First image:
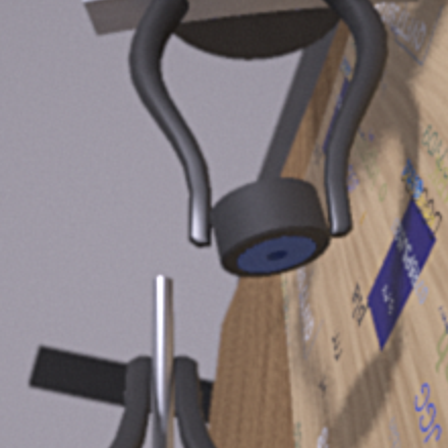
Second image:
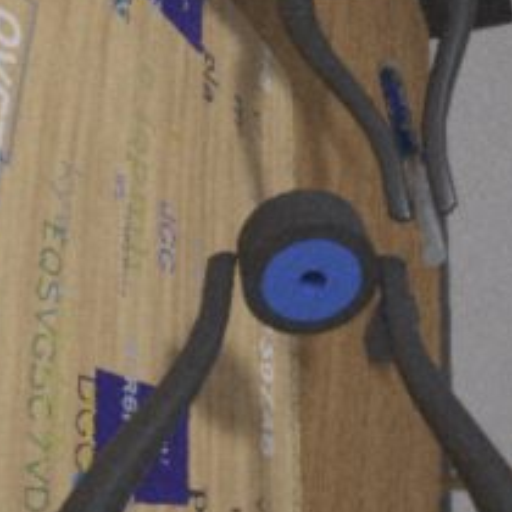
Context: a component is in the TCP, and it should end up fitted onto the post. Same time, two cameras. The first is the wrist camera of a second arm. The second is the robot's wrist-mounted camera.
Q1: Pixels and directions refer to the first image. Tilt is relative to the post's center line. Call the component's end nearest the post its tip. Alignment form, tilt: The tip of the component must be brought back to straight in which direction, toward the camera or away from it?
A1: The tip must be brought back 3° away from the camera.
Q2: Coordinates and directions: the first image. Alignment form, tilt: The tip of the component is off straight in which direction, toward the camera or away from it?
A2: The tip is off straight by 3° toward the camera.
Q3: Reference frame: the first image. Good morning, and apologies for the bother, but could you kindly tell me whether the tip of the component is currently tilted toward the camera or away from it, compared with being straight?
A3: Toward
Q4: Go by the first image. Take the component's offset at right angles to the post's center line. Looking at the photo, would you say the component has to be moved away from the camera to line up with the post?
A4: Yes
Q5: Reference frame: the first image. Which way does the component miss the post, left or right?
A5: right
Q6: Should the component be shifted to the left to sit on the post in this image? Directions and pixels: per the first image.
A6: Yes
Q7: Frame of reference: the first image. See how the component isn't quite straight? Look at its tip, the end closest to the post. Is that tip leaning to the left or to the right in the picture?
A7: Right
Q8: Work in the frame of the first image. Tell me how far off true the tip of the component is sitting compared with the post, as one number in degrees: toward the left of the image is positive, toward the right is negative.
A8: -10°
